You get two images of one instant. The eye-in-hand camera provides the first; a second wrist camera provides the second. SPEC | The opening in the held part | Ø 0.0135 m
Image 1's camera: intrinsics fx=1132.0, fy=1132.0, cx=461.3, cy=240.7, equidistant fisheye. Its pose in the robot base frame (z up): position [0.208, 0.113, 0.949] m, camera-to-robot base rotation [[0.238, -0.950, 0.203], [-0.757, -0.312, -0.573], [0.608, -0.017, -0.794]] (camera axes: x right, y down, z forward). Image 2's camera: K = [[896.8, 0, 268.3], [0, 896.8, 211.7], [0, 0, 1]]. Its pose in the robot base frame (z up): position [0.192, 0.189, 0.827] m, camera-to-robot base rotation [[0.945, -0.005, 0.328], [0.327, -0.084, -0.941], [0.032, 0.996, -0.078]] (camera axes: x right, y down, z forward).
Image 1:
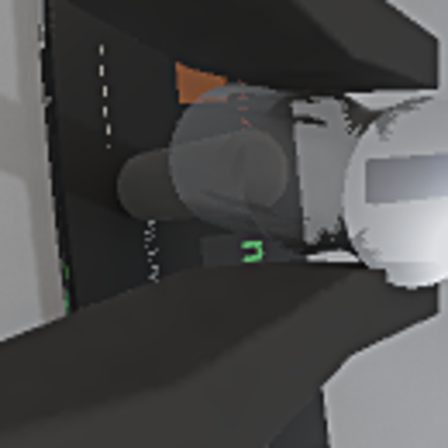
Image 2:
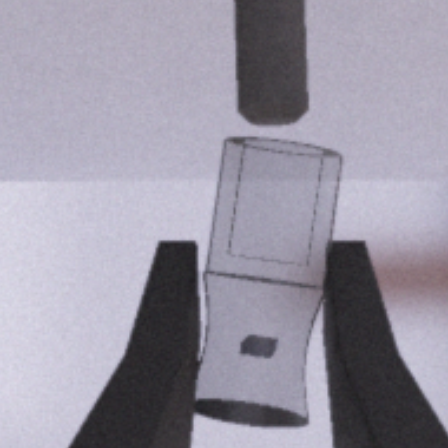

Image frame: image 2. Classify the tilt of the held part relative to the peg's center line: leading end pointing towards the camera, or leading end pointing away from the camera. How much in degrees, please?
2 degrees towards
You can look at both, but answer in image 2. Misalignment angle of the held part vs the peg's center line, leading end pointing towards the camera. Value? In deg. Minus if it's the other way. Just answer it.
2
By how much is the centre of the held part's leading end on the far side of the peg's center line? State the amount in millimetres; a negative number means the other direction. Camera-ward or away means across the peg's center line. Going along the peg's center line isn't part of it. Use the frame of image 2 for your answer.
-6.8
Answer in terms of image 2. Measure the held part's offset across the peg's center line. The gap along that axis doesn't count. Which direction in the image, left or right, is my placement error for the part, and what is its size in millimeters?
Right, 1.6 mm
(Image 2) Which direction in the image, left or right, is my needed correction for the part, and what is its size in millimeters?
Left, 1.6 mm
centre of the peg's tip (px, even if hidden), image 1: [257, 169]
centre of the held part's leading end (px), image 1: [232, 155]
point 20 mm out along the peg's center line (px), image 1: [326, 159]
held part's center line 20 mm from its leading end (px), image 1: [306, 170]
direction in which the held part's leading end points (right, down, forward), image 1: [-0.63, -0.15, 0.76]
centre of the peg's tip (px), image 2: [273, 121]
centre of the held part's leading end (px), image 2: [283, 147]
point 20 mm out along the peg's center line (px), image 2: [277, 236]
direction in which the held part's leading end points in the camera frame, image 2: [0.14, -0.99, 0.04]
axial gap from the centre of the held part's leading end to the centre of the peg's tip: 5.5 mm
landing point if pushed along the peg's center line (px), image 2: [282, 114]
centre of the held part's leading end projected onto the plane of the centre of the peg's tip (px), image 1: [216, 158]
